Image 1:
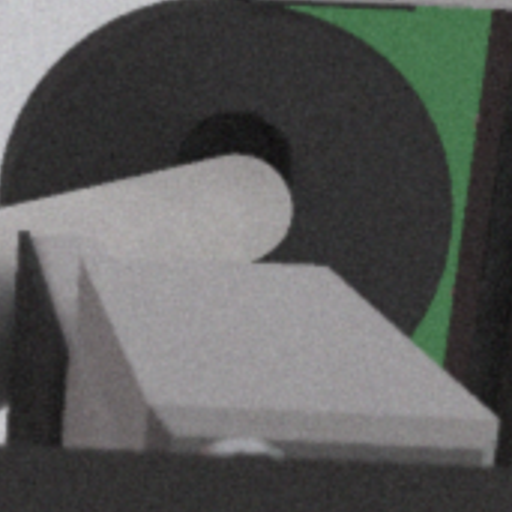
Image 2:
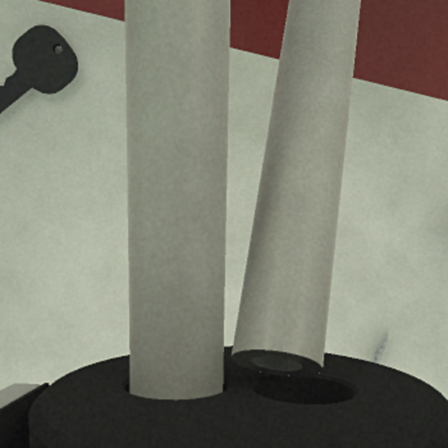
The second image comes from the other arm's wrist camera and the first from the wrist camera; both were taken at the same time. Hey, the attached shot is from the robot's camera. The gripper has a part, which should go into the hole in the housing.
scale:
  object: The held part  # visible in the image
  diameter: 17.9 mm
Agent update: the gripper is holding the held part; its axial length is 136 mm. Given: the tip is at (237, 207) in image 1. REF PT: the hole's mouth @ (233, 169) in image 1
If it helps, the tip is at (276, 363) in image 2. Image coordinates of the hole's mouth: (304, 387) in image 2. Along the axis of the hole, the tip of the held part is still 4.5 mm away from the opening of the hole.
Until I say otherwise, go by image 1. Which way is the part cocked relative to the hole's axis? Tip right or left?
Right

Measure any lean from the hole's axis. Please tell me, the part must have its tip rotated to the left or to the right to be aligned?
To the left.

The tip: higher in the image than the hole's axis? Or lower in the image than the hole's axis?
Lower

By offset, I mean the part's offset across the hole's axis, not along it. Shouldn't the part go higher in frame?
Yes

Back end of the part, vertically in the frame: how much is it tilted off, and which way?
7°, up

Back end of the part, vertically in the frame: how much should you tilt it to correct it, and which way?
7°, down
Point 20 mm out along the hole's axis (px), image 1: (266, 197)
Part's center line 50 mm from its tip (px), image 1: (145, 244)
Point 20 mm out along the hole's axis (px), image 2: (309, 285)
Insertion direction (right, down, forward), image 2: [-0.04, 0.98, 0.18]
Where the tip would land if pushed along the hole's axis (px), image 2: (275, 386)
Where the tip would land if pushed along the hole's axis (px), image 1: (230, 201)
